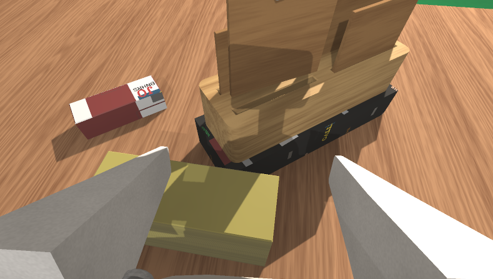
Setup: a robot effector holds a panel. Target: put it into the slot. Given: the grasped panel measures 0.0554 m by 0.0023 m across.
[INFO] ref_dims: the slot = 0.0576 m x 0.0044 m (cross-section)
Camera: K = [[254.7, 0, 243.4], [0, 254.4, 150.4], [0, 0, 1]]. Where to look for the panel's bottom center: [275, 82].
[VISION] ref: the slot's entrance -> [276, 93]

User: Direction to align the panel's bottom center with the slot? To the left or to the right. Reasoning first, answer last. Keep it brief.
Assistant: Bottom at [275, 82], slot at [276, 93]
Gap along the axis ≈ 7.0 mm
Pushed straight in, it lands at [274, 92]
Its miss has a component of 2.8 px to the left
Scale that way ≈ 1.7 px/mm
Offset = 2.8 / 1.7 = 1.6 mm
So: right

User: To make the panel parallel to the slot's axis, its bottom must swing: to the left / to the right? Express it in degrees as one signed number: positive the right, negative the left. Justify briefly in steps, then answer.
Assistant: Bottom at [275, 82]
30 mm back along its center line: [282, 31]
If it were straight, that would be at [282, 32]
The difference has a component of 0.3 px to the right
At about 2.12 px/mm, that's 0.3 / 2.12 = 0.1 mm
Its back end leans asin(0.1 / 30) = 0° that way
So: 0

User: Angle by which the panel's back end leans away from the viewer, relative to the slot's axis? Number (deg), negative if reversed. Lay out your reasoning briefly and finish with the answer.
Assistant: Bottom at [275, 82]
30 mm back along its center line: [282, 31]
If it were straight, that would be at [282, 32]
The difference has a component of 0.9 px away from the viewer
At about 1.14 px/mm, that's 0.9 / 1.14 = 0.8 mm
Its back end leans asin(0.8 / 30) = 2° that way, so its bottom points toward the viewer
So: 2

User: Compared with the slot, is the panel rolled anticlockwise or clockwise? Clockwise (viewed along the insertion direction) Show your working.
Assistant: Across its bottom, its midline runs from [230, 96] to [315, 70]
Matched to the slot, that would run from [233, 99] to [313, 68]
So it's rolled about 5° clockwise
So: clockwise
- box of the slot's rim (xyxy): [232, 75, 317, 114]
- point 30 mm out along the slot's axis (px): [283, 47]
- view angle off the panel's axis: 52 degrees
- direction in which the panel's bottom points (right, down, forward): [-0.01, 0.60, 0.80]
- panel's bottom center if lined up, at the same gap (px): [278, 84]
